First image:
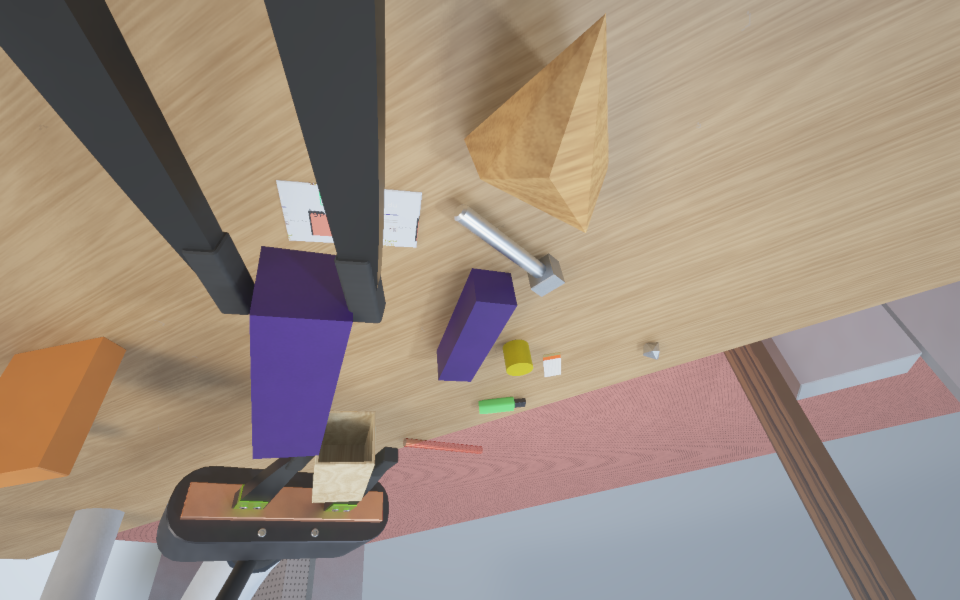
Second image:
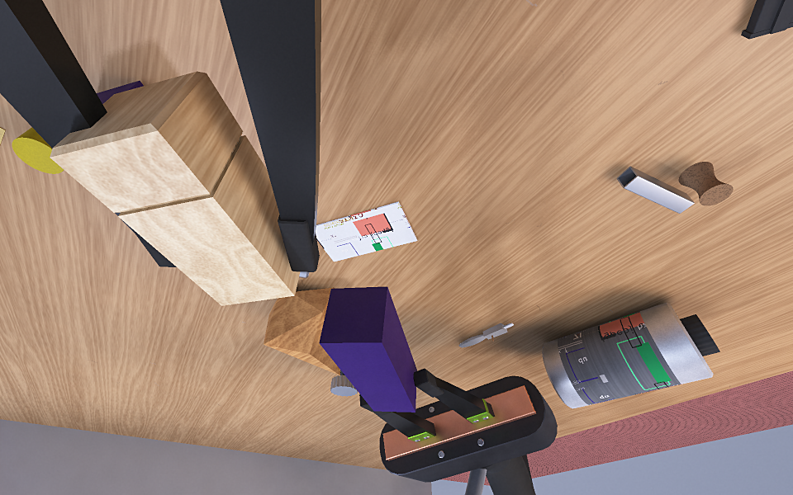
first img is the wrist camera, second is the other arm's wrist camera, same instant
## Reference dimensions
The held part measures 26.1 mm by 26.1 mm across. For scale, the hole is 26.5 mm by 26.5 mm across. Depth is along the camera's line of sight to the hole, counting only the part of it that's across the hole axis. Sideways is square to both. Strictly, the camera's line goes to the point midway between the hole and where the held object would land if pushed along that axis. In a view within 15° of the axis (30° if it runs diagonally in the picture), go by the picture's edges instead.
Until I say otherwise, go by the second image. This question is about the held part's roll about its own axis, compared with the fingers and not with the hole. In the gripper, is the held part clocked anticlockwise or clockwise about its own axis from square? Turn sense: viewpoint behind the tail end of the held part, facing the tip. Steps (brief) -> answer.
Across its tip, its midline runs from [325, 314] to [384, 313]
Square in the fingers, that would run from [324, 321] to [384, 306]
So it's rolled about 14° anticlockwise
Answer: anticlockwise
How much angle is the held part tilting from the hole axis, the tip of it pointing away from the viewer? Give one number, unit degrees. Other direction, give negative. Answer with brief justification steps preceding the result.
Tip at [354, 313]
50 mm back along its center line: [379, 359]
If it were straight, that would be at [385, 361]
The difference has a component of 4.7 px away from the viewer
At about 1.71 px/mm, that's 4.7 / 1.71 = 2.7 mm
Its tail end leans asin(2.7 / 50) = 3° that way, so its tip points toward the viewer
Answer: -3
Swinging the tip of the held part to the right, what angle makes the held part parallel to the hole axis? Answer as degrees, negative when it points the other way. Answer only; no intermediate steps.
-2
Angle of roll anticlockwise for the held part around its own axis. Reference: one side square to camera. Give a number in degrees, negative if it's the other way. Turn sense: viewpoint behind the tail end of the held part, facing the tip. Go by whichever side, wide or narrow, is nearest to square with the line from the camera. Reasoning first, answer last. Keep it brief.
Across its tip, its midline runs from [325, 314] to [384, 313]
Square to the camera, that would run from [326, 329] to [381, 298]
So it's rolled about 33° anticlockwise
Answer: 33
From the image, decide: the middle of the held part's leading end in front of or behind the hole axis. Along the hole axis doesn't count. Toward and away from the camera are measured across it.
in front
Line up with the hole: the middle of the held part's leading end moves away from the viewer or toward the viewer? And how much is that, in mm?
22.3 mm away
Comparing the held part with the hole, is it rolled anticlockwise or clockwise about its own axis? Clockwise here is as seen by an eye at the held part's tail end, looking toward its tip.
anticlockwise
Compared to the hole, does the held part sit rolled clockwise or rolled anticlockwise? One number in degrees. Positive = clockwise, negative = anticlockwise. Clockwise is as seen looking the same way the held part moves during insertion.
-4
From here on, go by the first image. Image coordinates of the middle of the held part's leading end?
[288, 428]
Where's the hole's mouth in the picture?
[347, 436]
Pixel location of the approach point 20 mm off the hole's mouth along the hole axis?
[350, 420]
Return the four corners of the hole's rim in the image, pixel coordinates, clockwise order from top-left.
[323, 412], [373, 413], [371, 461], [317, 462]
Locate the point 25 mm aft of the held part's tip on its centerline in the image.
[291, 402]
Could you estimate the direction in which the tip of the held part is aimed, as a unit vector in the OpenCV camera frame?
[-0.36, 0.63, 0.69]
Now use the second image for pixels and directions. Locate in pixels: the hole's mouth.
[267, 269]
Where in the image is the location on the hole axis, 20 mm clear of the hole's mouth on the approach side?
[291, 296]
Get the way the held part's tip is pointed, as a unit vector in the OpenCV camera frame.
[-0.17, -0.63, -0.76]
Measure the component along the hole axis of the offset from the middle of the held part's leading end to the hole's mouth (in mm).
27.8
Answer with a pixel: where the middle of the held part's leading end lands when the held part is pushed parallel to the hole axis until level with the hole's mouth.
[330, 275]
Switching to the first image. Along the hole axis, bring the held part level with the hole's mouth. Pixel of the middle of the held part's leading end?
[289, 451]
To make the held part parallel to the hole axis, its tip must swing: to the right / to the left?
right
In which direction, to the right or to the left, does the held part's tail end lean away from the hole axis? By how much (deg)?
4° right
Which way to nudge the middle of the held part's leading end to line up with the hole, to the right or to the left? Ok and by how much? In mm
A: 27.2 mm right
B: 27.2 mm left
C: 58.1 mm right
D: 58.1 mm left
A
